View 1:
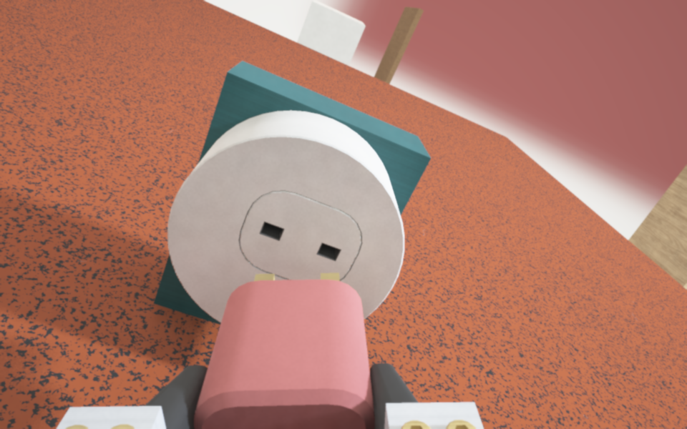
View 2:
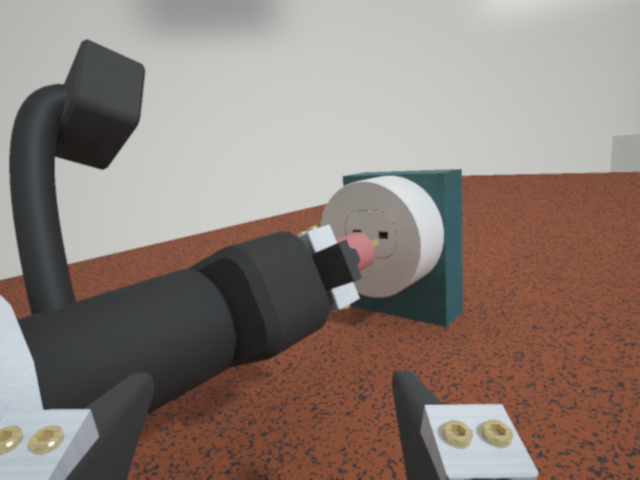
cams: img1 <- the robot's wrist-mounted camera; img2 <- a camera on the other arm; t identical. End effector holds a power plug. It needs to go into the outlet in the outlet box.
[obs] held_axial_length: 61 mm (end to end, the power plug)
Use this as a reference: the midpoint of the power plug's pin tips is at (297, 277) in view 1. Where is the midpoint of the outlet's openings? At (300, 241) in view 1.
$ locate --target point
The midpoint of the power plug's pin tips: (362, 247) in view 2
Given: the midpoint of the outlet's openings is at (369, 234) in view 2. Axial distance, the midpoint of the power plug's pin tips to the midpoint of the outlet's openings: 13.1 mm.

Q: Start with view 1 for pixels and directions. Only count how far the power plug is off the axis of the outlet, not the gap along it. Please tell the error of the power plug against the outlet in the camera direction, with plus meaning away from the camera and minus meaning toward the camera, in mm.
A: +6.7 mm

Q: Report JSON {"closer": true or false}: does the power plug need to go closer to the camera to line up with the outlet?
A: {"closer": true}

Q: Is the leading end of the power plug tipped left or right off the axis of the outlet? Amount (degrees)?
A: 1 degree left

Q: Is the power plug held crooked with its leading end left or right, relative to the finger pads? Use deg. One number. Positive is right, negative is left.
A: -1

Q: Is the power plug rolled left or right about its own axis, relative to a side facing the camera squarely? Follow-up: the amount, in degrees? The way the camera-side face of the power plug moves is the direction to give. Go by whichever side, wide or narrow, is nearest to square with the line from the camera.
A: 6 degrees left

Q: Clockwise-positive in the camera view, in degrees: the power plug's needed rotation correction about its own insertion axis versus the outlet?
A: 23°

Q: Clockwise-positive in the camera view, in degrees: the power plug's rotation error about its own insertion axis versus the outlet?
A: -23°

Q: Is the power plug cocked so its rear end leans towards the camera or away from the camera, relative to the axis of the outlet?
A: Away

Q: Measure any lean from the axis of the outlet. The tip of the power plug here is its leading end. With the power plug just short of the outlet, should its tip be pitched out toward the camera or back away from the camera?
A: Back away from the camera
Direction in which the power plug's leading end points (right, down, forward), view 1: [-0.04, -0.46, 0.89]
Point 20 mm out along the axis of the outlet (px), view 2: (353, 240)
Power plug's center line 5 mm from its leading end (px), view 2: (359, 249)
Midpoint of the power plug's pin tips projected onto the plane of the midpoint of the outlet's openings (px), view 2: (373, 243)
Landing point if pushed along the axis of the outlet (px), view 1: (300, 258)
